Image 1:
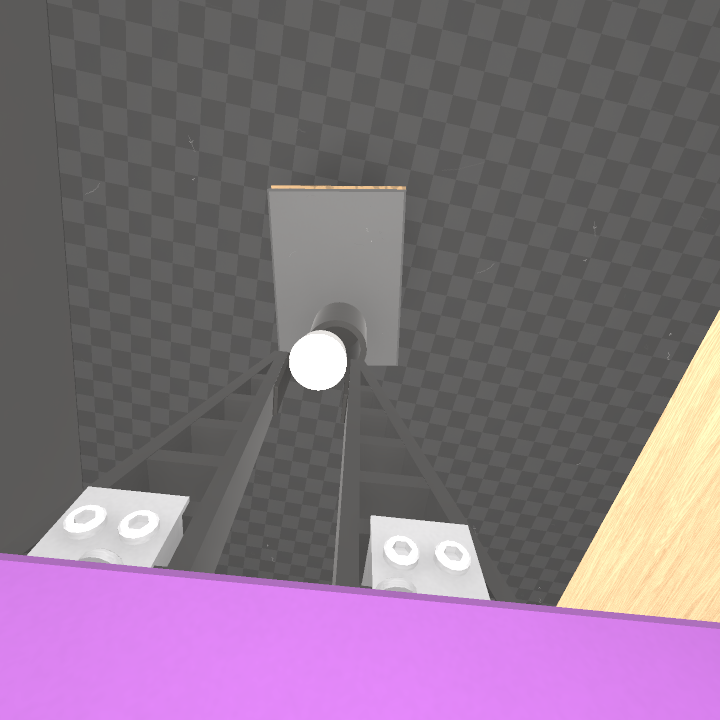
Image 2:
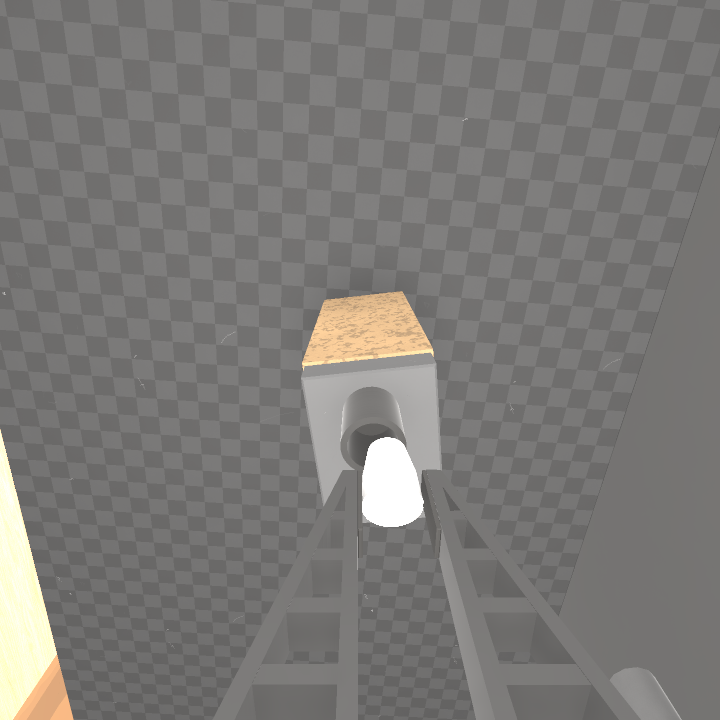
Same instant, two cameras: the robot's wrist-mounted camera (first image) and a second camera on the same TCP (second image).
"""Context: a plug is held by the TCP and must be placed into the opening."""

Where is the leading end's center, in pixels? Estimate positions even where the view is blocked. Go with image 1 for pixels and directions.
(324, 348)

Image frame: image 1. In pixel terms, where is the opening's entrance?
(336, 349)

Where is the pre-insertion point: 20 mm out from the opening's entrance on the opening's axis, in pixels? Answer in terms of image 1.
(332, 371)

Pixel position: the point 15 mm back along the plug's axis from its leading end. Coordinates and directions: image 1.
(320, 357)

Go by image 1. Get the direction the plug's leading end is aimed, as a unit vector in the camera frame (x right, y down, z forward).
[0.01, -0.21, 0.98]

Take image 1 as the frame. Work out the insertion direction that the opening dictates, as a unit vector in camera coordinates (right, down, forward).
[0.02, -0.39, 0.92]

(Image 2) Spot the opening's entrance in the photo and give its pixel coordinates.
(373, 446)

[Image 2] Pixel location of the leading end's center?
(386, 452)

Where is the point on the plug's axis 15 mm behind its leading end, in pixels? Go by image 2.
(390, 485)

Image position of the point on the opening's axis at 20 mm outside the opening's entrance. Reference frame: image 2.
(375, 481)

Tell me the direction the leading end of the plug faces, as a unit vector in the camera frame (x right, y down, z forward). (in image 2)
[-0.01, -0.51, 0.86]

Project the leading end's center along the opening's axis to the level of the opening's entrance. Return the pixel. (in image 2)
(386, 448)

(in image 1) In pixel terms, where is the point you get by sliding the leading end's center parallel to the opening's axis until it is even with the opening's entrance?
(324, 346)

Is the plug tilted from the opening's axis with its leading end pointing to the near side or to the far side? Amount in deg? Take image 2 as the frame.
10.4° to the near side

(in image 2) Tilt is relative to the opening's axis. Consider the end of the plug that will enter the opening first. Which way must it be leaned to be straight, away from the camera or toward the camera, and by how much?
Away from the camera, 10.4°

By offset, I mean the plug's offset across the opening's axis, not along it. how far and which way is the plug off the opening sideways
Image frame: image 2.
4.5 mm right

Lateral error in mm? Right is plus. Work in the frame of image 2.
4.5 mm
